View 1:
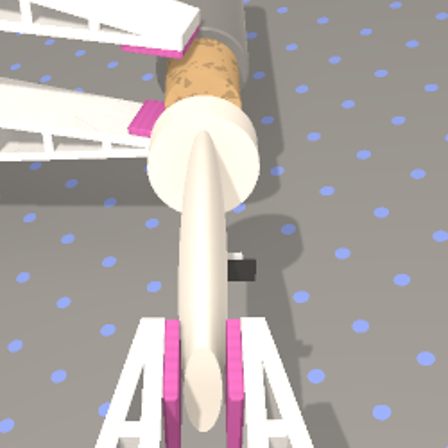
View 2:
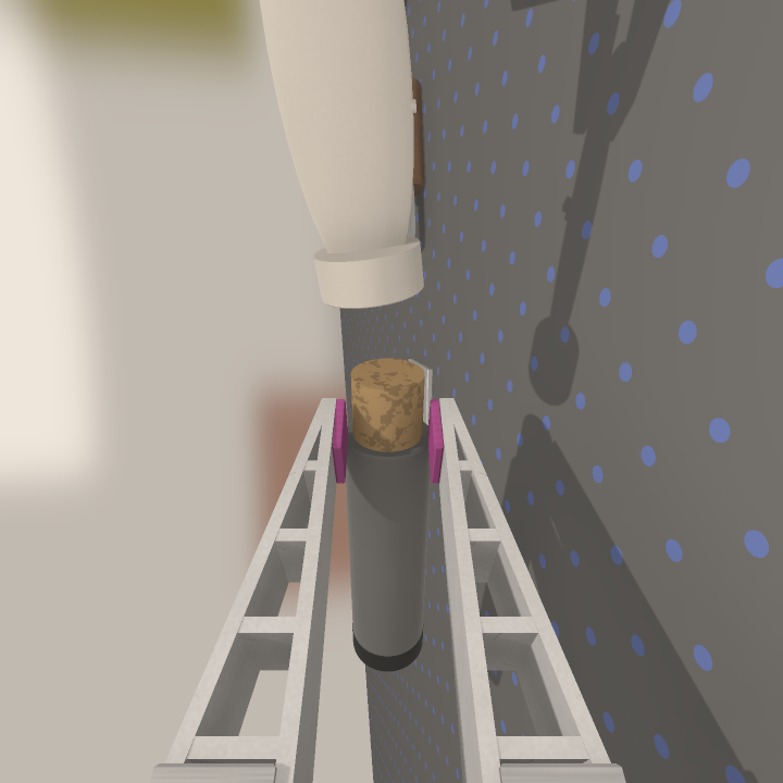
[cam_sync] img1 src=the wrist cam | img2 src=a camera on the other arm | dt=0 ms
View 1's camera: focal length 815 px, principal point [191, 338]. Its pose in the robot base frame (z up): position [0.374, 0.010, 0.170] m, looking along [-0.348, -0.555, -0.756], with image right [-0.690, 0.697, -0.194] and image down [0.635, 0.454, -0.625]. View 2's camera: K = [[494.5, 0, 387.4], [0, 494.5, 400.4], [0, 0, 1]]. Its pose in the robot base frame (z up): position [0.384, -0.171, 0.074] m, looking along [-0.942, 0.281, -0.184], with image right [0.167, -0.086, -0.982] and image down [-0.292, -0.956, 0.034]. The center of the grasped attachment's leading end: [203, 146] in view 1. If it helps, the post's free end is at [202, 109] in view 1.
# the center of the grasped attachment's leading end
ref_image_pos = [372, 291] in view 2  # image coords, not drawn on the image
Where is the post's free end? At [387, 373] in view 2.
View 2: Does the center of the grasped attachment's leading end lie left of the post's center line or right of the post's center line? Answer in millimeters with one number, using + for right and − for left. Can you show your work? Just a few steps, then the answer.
Leading end at [372, 291], post at [387, 373]
Gap along the axis ≈ 21.6 mm
Pushed straight on, it lands at [374, 373]
Its miss has a component of 13.8 px left
Scale that way ≈ 3.82 px/mm
Offset = 13.8 / 3.82 = 3.6 mm
Answer: -3.6
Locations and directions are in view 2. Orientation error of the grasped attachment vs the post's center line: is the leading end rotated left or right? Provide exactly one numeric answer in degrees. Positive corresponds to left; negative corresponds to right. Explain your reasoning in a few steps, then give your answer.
Leading end at [372, 291]
50 mm back along its center line: [336, 38]
If it were straight, that would be at [369, 36]
The difference has a component of 32.4 px left
At about 5.19 px/mm, that's 32.4 / 5.19 = 6.2 mm
Its rear end leans asin(6.2 / 50) = 7° that way, so its leading end points right
Answer: -7
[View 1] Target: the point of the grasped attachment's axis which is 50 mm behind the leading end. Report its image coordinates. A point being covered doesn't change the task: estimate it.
[203, 272]
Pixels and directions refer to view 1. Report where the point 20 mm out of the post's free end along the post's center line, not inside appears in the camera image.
[203, 155]
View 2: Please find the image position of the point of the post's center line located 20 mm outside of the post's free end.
[387, 298]
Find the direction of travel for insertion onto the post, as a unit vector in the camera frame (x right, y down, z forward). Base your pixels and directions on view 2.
[0.00, 0.88, 0.48]
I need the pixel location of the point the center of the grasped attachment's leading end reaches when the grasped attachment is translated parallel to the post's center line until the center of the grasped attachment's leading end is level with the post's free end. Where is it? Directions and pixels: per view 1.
[202, 96]
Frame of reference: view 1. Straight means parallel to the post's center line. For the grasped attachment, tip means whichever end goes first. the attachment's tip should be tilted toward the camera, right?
yes
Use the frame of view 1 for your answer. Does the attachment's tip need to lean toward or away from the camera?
It needs to lean toward the camera.
